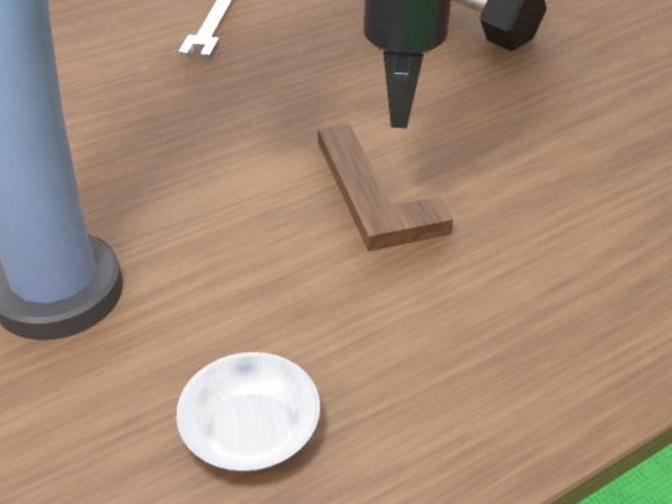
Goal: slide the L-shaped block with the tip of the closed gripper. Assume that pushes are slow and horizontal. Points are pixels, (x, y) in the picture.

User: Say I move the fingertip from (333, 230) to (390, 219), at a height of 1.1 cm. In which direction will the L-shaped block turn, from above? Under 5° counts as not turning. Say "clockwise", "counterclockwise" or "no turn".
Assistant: counterclockwise
